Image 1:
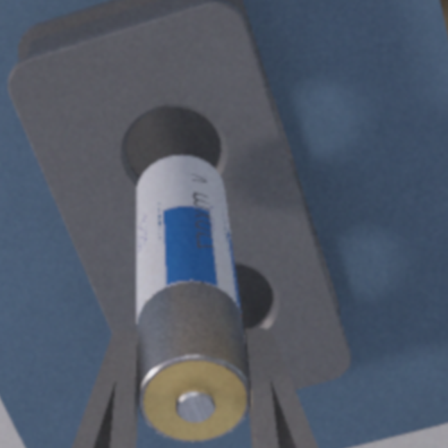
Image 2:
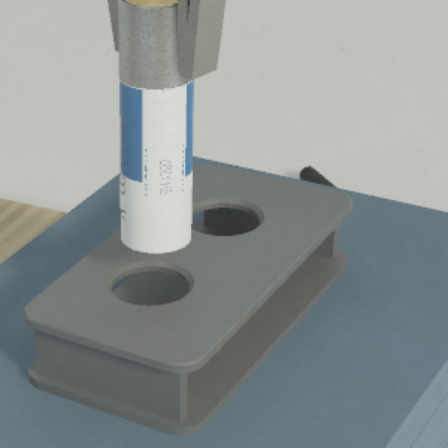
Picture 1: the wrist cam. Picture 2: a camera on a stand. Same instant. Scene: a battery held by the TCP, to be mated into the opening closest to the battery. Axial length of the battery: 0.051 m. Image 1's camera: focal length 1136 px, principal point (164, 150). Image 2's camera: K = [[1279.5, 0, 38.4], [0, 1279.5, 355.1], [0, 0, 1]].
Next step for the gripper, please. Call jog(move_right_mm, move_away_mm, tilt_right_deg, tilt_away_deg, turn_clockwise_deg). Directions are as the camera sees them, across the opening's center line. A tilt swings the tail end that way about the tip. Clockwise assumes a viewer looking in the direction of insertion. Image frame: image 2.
jog(-1.3, -2.4, -1, -2, 0)
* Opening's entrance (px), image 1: (174, 153)
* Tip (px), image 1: (180, 192)
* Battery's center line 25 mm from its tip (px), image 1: (186, 283)
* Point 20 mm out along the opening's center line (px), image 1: (175, 212)
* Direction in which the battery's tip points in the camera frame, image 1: [-0.02, -0.49, 0.87]
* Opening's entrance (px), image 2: (150, 282)
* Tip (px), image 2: (156, 238)
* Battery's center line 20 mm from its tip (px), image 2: (156, 147)
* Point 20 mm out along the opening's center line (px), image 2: (148, 195)
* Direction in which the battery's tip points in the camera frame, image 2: [0.04, 0.85, 0.52]
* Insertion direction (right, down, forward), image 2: [0.06, 0.83, 0.56]
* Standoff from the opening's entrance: 8.9 mm
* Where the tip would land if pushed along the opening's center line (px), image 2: (156, 276)
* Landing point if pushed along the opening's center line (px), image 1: (179, 166)

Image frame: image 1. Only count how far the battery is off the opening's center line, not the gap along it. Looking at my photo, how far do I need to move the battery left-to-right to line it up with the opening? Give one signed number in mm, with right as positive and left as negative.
-0.9 mm
